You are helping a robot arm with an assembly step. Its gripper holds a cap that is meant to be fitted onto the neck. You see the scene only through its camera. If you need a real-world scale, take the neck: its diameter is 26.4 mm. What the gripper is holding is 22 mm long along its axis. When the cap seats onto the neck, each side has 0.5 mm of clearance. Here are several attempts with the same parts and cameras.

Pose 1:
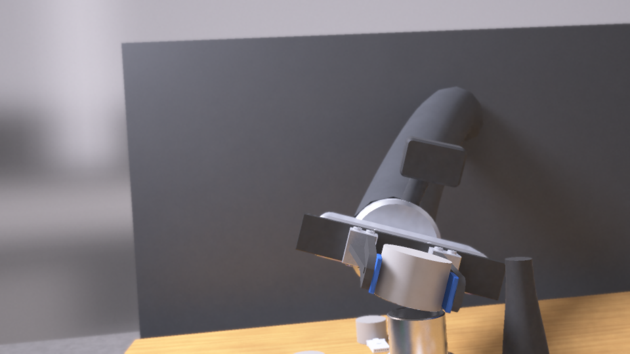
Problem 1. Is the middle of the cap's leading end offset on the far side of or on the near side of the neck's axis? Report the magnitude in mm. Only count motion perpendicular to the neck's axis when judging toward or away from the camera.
near side, 1 mm

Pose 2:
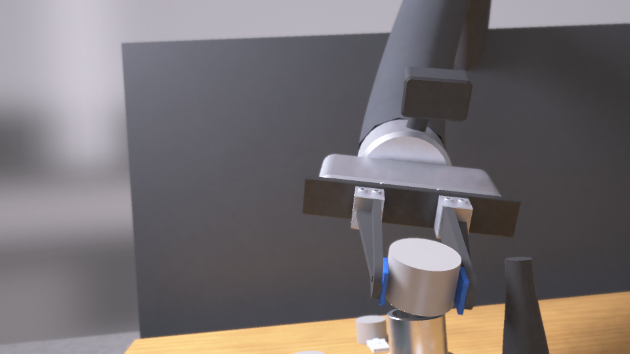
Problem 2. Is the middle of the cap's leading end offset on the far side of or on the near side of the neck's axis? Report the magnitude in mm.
near side, 1 mm
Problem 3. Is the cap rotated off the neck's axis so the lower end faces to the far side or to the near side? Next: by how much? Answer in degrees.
far side, 19°

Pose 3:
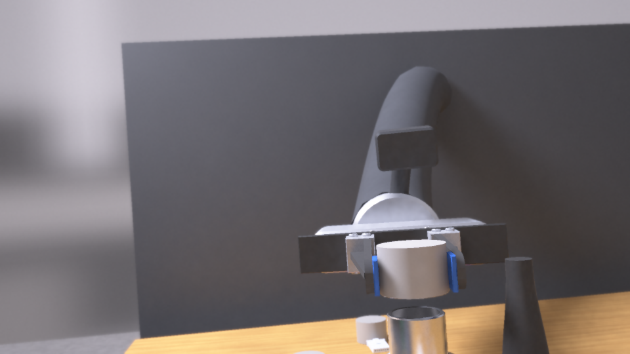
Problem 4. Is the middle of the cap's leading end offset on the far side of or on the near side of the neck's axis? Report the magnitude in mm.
0 mm
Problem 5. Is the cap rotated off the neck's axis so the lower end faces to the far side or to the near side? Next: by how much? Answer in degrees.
0°
